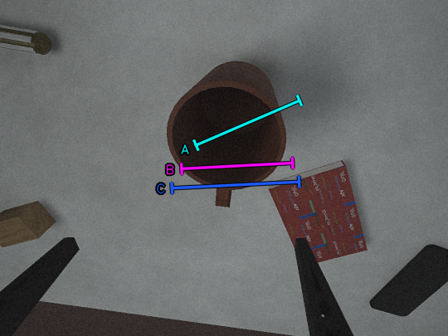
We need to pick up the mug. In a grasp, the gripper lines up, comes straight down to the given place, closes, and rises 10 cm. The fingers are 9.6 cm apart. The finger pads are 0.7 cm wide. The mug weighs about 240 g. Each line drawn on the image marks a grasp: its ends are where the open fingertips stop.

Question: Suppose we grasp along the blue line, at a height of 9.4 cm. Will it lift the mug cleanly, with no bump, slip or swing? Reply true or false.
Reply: false
